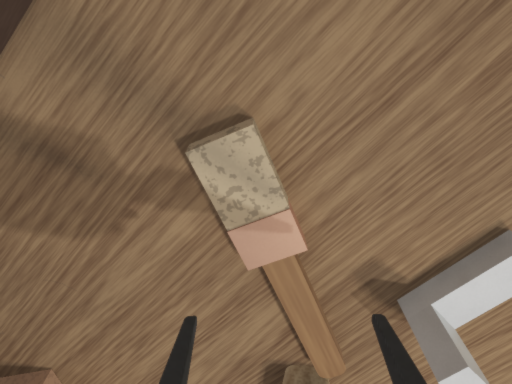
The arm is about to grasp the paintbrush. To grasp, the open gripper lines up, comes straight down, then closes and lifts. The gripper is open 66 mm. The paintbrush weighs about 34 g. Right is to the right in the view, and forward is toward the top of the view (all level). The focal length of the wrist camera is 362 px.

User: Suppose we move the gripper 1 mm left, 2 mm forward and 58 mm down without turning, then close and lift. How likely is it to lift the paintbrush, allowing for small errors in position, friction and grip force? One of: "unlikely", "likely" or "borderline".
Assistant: likely
